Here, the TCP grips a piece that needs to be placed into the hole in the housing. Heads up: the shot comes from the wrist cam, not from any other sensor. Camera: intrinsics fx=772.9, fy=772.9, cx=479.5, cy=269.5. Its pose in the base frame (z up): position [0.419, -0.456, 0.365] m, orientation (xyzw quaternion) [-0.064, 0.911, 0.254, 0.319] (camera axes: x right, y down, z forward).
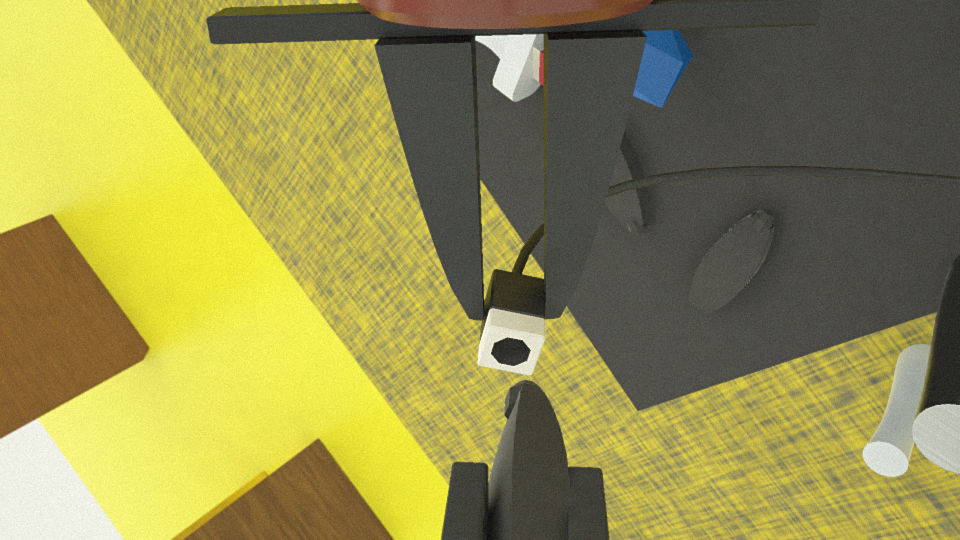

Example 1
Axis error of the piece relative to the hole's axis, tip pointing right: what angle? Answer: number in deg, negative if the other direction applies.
0
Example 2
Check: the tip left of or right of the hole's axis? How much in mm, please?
4 mm right
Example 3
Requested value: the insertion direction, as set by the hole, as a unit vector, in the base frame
[0.55, -0.14, -0.82]
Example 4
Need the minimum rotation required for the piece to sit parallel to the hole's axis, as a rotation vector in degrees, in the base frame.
[0, 0, 0]
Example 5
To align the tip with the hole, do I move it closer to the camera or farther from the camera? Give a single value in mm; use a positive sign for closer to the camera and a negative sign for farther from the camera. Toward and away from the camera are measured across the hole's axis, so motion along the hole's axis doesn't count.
1
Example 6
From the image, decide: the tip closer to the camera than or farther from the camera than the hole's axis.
Farther
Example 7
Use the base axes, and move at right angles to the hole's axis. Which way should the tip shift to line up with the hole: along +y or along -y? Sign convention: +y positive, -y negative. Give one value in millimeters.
-1
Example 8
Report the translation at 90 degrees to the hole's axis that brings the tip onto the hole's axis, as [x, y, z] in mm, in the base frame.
[3.4, -1.1, 2.5]
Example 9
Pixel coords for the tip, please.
(526, 387)
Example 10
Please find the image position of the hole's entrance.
(510, 351)
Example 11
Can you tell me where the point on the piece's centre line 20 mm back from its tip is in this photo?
(524, 452)
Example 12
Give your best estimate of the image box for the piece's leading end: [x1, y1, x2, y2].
[516, 379, 536, 394]
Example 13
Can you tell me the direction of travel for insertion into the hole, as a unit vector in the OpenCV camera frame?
[0.07, -0.62, 0.78]
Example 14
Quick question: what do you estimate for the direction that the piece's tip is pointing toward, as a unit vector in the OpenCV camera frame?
[0.07, -0.62, 0.78]
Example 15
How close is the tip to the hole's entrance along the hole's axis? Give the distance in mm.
11 mm
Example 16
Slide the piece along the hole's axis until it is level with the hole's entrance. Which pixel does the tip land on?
(527, 355)
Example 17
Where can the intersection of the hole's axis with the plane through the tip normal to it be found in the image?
(509, 383)
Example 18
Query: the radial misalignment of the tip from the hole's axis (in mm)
4
